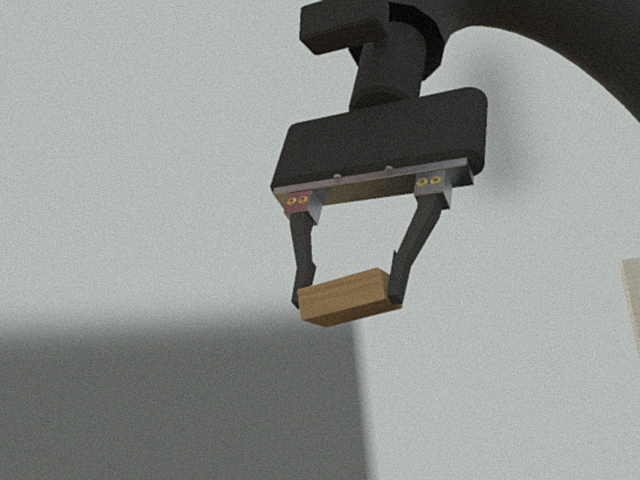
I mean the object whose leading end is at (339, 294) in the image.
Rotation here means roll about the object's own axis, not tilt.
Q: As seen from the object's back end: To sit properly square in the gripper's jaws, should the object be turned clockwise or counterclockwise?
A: Counterclockwise

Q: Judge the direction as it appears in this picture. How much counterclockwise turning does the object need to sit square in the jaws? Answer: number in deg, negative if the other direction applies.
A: -11

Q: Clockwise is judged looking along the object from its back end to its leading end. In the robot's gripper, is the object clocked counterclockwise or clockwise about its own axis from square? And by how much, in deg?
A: 11° clockwise

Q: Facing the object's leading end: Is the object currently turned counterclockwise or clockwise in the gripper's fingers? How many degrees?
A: 11° counterclockwise
